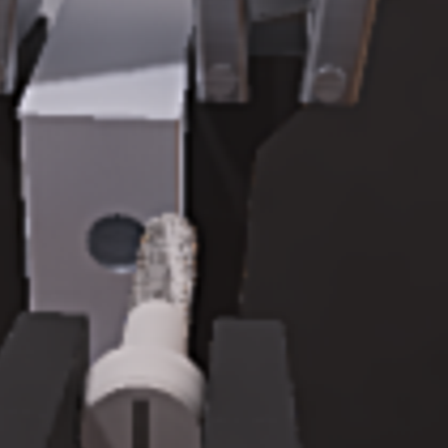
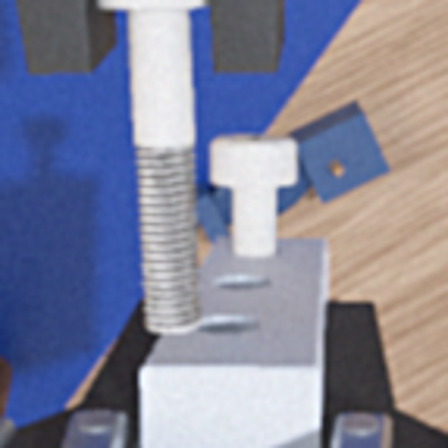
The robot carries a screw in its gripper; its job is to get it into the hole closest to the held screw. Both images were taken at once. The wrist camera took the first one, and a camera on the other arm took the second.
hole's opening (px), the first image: (119, 243)
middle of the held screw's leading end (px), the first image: (169, 239)
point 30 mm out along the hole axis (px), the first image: (92, 362)
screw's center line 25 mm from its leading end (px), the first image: (157, 325)
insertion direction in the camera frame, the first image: [0.06, -0.51, 0.86]
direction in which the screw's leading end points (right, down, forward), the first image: [0.04, -0.45, 0.89]
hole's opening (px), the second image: (226, 324)
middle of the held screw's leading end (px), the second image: (174, 323)
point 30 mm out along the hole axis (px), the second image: (224, 108)
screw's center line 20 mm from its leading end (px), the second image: (166, 182)
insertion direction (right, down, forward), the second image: [-0.01, 0.98, 0.21]
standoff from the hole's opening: 0.000 m
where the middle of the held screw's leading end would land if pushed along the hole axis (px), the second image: (174, 326)
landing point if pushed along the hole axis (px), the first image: (170, 238)

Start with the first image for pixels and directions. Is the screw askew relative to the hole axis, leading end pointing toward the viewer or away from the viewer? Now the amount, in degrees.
away, 4°

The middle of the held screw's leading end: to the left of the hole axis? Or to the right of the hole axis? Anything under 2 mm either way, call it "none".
right

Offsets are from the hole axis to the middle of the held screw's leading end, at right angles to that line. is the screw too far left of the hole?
no

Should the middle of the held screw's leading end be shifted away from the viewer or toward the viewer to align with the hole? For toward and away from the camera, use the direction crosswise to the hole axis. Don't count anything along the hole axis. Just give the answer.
away

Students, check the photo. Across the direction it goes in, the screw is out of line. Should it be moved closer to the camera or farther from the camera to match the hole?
Farther
